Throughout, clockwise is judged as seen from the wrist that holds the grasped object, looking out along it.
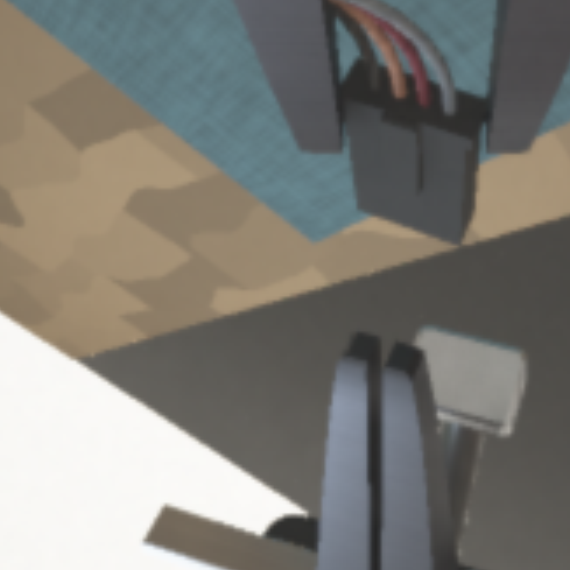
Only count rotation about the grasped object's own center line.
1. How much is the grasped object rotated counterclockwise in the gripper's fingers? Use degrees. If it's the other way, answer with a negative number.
-23
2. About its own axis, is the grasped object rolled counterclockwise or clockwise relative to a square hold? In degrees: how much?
23 deg clockwise
